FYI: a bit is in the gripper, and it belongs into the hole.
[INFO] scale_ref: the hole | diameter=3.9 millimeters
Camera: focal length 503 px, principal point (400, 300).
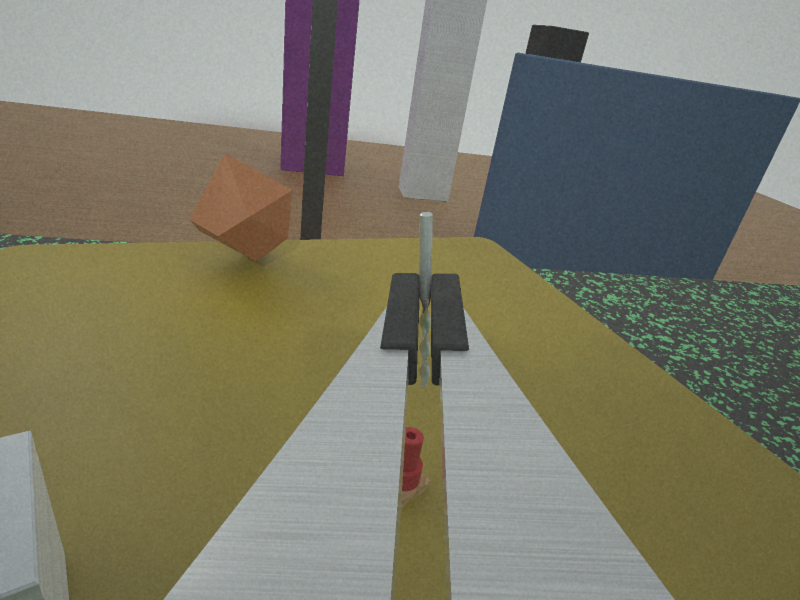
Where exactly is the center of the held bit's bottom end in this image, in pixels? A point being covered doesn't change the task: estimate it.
(423, 385)
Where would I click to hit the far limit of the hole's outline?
(412, 431)
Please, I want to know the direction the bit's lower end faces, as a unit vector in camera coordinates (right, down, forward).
[0.01, 0.90, 0.43]
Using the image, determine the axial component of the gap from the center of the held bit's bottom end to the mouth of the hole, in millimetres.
38.3 mm
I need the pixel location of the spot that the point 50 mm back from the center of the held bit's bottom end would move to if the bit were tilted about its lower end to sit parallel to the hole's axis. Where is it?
(455, 232)
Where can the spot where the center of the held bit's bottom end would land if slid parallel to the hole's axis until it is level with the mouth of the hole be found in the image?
(405, 474)
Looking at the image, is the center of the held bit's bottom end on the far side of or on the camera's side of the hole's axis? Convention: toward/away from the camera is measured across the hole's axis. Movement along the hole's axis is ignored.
camera's side
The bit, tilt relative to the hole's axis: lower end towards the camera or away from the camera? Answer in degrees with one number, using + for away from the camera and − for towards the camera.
-1.3
